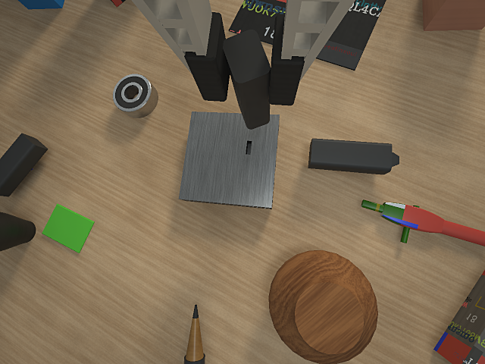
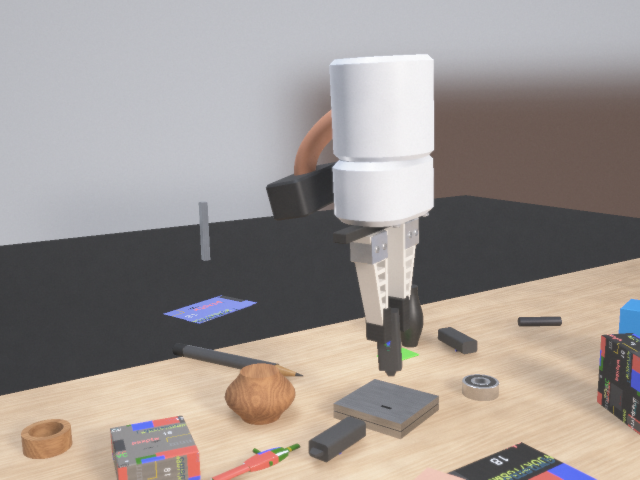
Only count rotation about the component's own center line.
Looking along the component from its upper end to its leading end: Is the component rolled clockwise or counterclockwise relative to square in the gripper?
counterclockwise

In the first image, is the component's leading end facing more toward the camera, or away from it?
away
